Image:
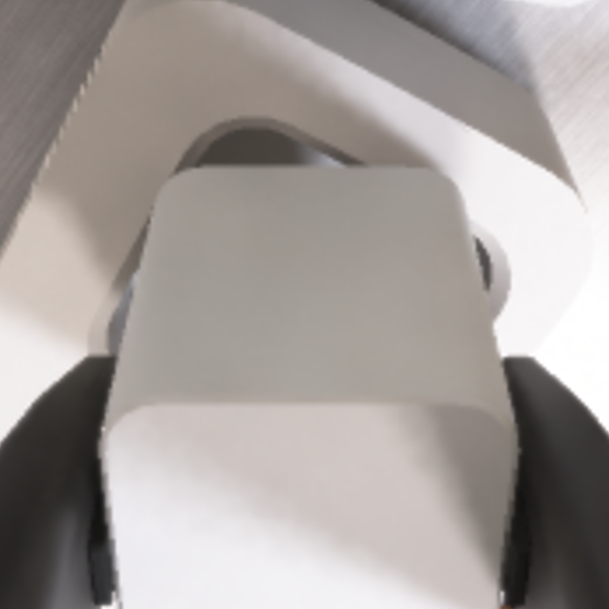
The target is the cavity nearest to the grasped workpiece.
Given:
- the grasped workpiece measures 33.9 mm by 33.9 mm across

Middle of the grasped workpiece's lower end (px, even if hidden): (310, 302)
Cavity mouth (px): (295, 316)
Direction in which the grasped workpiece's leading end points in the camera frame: [0.01, -0.57, 0.82]
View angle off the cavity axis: 30°
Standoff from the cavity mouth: 2 mm
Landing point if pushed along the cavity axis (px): (310, 295)
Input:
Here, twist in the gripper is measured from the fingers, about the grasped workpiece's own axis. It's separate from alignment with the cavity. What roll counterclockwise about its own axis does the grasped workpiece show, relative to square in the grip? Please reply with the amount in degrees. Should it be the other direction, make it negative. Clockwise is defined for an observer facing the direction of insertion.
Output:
0
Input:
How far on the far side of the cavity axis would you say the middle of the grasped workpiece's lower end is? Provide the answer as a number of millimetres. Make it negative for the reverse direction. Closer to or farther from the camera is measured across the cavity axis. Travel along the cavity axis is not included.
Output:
-3
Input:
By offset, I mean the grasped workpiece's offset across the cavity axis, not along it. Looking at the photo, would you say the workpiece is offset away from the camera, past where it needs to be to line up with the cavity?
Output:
No
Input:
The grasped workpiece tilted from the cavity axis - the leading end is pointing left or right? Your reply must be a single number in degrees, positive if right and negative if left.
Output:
0
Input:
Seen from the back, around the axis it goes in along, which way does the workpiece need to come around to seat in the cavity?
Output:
Clockwise
